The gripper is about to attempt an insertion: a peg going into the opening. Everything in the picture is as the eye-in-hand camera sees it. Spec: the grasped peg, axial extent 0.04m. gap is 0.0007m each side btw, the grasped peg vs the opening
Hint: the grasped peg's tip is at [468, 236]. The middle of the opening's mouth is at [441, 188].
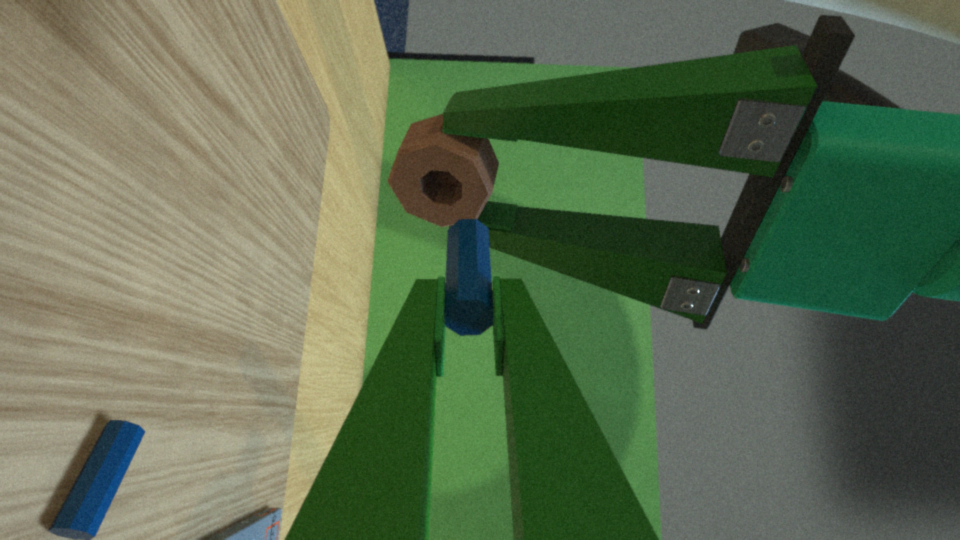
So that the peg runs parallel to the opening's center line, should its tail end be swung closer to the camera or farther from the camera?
farther

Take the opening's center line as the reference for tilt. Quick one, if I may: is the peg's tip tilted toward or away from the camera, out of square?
Away

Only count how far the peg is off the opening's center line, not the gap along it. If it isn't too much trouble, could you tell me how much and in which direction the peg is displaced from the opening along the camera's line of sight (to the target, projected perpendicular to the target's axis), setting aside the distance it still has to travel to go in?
3.1 mm away from the camera

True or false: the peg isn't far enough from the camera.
False

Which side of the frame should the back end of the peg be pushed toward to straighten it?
Left

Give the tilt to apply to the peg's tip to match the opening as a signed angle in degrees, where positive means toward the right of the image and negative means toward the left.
+8°

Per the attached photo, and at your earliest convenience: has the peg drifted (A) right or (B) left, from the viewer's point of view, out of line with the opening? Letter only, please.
A

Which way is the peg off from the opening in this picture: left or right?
right

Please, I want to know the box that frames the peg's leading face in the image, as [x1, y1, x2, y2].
[447, 218, 488, 252]

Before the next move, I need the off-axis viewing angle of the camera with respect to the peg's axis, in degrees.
35

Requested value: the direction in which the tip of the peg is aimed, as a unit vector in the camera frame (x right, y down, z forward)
[-0.02, -0.62, 0.78]

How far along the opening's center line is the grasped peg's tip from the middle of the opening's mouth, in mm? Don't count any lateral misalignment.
15.7 mm

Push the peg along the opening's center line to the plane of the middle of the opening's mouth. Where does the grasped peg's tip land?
[476, 206]

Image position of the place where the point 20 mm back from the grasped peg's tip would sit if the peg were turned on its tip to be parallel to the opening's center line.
[457, 279]
